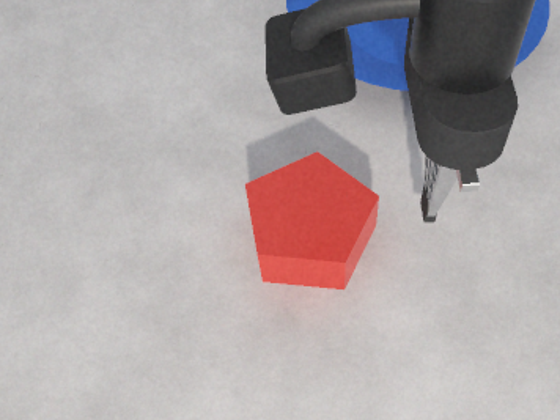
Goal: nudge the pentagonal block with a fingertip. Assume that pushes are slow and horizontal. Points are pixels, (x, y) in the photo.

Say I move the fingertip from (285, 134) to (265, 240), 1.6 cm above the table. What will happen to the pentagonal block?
It slides, and turns counterclockwise by about 40° (seen from above).
